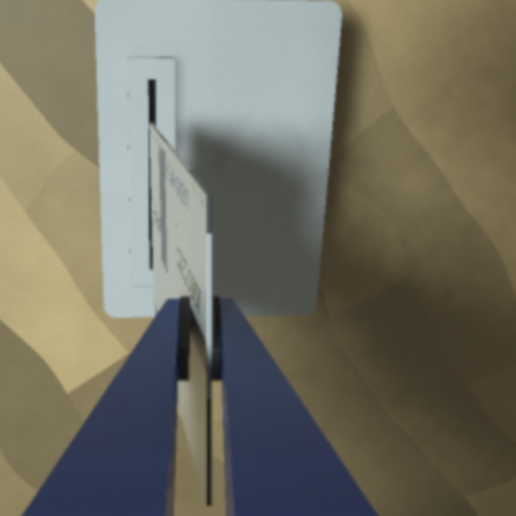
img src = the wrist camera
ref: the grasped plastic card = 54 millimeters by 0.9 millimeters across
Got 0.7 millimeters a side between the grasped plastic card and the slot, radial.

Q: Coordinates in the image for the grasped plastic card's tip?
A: (153,229)

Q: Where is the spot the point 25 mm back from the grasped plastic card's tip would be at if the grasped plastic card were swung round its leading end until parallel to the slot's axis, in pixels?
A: (156,260)

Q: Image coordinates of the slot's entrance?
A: (152,178)

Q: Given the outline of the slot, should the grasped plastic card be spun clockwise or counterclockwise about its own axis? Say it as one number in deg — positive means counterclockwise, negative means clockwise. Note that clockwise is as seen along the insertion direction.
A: -1.2

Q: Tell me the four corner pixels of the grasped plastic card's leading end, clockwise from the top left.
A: (149,129), (153,128), (158,320), (154,320)

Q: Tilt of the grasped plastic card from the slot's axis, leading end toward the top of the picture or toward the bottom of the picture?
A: Down

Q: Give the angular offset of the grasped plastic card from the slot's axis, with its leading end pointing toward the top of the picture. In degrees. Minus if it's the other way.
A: -2.3

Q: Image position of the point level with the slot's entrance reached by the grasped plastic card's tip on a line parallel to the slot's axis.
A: (152,203)

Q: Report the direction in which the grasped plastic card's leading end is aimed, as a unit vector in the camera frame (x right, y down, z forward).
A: [-0.16, -0.35, 0.92]

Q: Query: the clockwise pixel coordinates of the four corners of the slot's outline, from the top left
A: (147,79), (156,79), (156,269), (148,269)

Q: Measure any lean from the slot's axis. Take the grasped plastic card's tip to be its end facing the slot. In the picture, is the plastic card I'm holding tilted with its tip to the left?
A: Yes

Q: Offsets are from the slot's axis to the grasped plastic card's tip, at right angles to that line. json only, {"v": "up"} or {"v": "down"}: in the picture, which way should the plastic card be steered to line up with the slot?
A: {"v": "up"}

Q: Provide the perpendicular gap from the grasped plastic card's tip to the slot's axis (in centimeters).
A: 0.7
